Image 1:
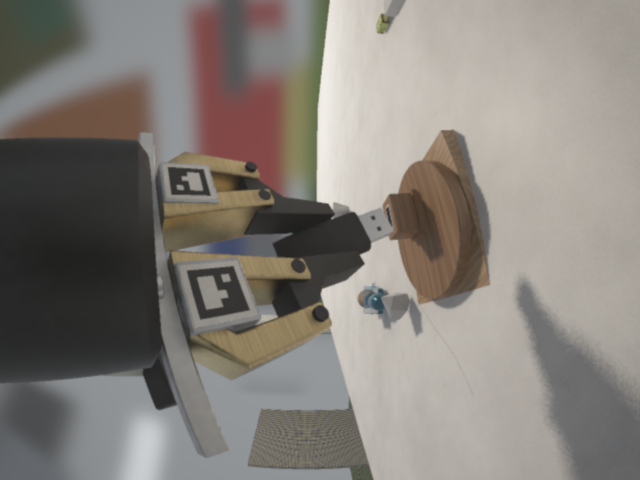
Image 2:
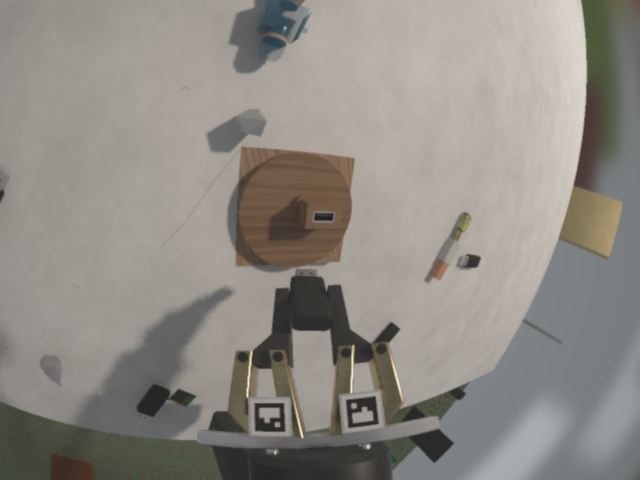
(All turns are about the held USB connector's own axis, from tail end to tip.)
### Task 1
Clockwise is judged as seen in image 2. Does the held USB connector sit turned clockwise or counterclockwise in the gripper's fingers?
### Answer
clockwise
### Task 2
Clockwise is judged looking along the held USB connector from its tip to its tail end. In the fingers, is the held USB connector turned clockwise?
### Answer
no
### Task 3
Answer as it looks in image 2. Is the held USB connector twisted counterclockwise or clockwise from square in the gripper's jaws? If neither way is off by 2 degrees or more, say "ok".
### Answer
clockwise
